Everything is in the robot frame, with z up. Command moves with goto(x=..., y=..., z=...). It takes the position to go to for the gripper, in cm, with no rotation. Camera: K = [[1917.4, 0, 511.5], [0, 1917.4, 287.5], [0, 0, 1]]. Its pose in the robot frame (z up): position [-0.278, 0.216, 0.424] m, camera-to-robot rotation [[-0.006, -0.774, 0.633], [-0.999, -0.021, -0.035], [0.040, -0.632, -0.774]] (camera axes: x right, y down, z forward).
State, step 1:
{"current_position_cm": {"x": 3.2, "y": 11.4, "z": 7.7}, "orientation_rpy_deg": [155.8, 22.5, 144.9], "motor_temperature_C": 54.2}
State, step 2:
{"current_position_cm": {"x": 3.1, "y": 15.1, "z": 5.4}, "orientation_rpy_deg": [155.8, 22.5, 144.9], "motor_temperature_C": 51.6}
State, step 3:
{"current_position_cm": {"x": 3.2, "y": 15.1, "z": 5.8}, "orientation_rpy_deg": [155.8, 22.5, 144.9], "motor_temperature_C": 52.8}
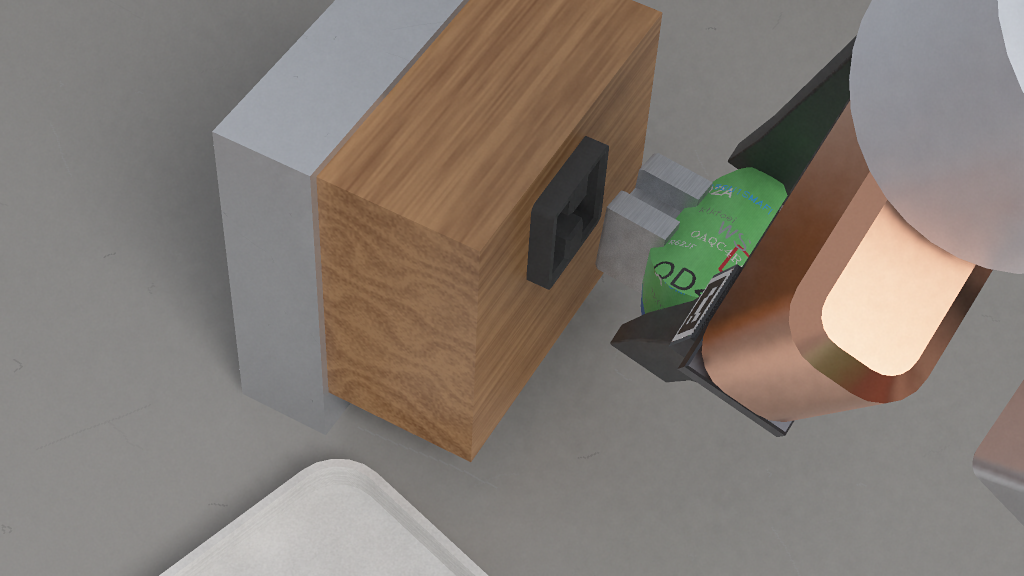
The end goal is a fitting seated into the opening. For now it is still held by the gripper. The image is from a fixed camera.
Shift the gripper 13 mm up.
goto(x=3.2, y=15.1, z=7.1)

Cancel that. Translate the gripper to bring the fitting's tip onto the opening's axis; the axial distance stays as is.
goto(x=2.6, y=15.4, z=5.6)
